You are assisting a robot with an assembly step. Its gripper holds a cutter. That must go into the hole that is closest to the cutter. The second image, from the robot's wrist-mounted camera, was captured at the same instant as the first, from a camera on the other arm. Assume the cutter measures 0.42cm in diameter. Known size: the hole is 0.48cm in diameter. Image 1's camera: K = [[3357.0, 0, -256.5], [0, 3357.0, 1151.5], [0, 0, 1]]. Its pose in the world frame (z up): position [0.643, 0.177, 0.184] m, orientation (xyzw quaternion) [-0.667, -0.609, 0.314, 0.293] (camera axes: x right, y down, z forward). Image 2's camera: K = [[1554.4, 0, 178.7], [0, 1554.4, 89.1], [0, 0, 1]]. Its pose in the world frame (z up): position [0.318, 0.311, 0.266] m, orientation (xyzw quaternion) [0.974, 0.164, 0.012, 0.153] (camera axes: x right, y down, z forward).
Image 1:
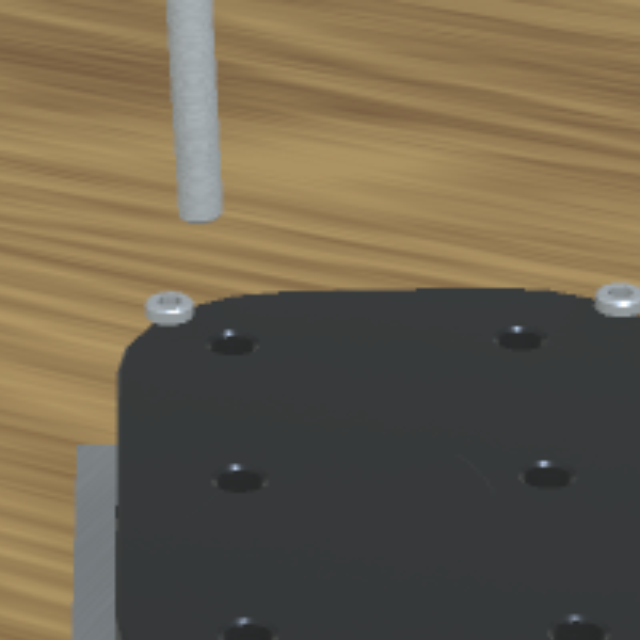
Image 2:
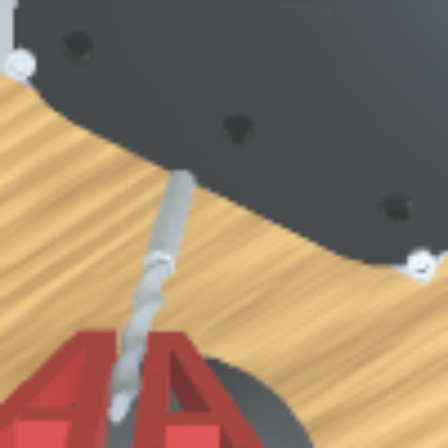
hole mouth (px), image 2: (238, 129)
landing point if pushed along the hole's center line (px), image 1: (195, 442)
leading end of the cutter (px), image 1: (201, 217)
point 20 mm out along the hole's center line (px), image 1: (246, 287)
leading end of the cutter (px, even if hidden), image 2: (181, 181)
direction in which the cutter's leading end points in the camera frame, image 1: [0.13, 0.81, 0.58]
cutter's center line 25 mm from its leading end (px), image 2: (161, 255)
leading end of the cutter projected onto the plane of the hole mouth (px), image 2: (185, 129)
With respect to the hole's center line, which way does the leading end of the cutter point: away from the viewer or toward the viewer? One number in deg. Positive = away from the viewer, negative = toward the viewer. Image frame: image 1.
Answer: -3
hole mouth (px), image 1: (239, 478)
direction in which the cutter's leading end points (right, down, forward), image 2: [0.11, -0.34, 0.93]
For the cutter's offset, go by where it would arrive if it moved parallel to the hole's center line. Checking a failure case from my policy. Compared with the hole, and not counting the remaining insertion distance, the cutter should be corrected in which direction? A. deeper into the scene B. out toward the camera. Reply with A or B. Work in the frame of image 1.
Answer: B
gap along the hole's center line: 23.7 mm
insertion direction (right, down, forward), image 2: [0.03, -0.30, 0.95]
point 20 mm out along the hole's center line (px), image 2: (239, 172)
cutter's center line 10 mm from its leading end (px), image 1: (195, 114)
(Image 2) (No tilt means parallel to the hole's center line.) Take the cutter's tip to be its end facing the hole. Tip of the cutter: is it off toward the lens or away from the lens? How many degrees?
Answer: Toward the lens, 3°
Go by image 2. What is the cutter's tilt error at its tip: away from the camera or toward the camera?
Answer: The tip is off by 3° toward the camera.
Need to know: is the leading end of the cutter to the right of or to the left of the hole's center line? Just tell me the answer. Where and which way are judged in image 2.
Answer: left
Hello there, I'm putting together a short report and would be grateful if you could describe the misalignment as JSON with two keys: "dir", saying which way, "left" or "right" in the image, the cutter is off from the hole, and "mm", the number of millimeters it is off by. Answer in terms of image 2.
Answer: {"dir": "left", "mm": 8.8}
